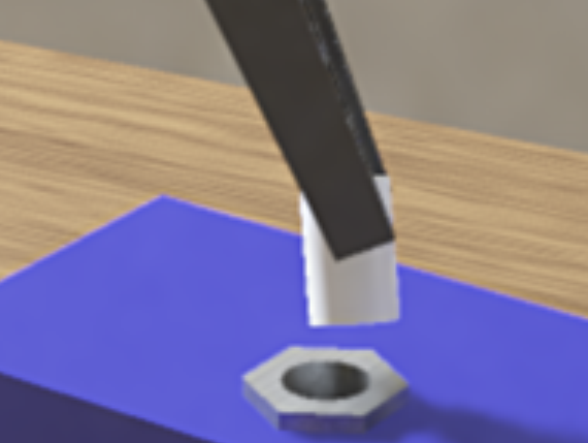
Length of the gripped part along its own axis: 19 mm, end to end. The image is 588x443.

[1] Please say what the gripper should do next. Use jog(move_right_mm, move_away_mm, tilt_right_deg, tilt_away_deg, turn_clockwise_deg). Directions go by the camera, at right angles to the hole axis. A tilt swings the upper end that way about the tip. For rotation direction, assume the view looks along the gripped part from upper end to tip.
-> jog(-3.9, -3.8, 5, -21, 0)
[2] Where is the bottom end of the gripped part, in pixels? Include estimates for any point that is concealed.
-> [355, 321]
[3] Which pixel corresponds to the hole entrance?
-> [326, 380]
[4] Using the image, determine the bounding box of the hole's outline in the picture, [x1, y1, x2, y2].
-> [280, 360, 371, 400]
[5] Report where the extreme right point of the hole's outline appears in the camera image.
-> [371, 381]
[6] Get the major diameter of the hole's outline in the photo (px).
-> 91
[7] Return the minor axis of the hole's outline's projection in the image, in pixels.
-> 40
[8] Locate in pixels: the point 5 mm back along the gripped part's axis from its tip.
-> [352, 284]
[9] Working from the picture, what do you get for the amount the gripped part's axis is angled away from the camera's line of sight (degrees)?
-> 86
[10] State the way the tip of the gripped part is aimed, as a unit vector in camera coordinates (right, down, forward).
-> [0.06, 0.99, 0.15]
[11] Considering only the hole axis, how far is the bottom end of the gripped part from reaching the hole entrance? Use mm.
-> 7 mm
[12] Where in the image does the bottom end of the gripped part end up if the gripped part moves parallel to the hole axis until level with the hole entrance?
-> [355, 368]
